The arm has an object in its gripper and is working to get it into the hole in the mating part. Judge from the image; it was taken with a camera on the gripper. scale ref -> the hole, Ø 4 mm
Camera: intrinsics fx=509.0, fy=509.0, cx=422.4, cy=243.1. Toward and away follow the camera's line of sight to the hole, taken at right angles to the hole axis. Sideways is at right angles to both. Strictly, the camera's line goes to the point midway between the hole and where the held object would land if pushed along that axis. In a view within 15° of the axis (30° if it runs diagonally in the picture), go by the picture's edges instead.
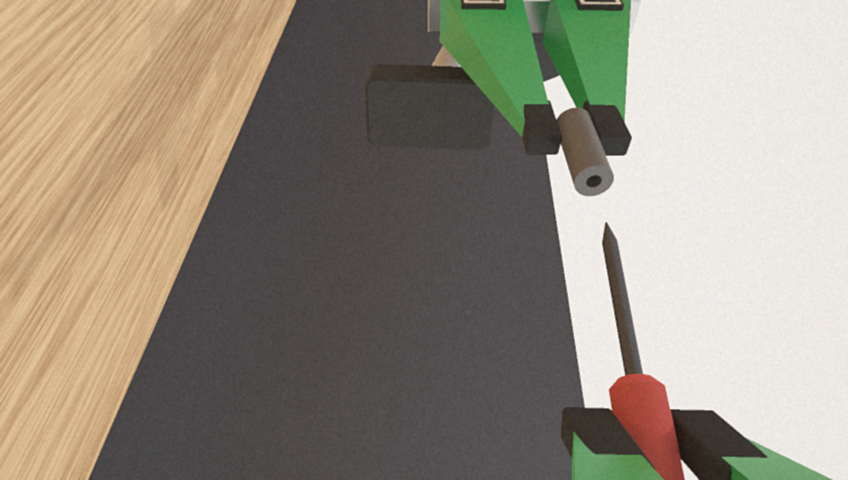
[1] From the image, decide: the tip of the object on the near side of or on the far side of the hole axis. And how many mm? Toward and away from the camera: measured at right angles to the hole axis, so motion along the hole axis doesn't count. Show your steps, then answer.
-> Tip at (606, 222), hole at (593, 181)
Gap along the axis ≈ 17.2 mm
Pushed straight in, it lands at (589, 177)
Its miss has a component of 5.5 px to the near side
Scale that way ≈ 2.93 px/mm
Offset = 5.5 / 2.93 = 1.9 mm
Answer: 1.9 mm to the near side
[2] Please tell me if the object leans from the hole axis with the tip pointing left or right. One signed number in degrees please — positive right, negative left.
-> 8
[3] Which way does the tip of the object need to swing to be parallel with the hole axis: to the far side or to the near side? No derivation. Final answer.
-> far side
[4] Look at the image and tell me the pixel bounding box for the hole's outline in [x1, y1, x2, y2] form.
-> [585, 175, 601, 187]
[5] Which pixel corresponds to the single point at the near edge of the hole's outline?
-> (591, 175)
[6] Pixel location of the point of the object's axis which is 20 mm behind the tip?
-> (620, 302)
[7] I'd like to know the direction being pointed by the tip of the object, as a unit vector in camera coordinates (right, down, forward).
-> [0.02, -0.87, 0.49]
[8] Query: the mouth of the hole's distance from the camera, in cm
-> 14.0 cm
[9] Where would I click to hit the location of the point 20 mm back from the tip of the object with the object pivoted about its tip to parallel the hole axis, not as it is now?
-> (629, 288)
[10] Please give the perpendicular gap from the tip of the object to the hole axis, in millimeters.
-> 2.0
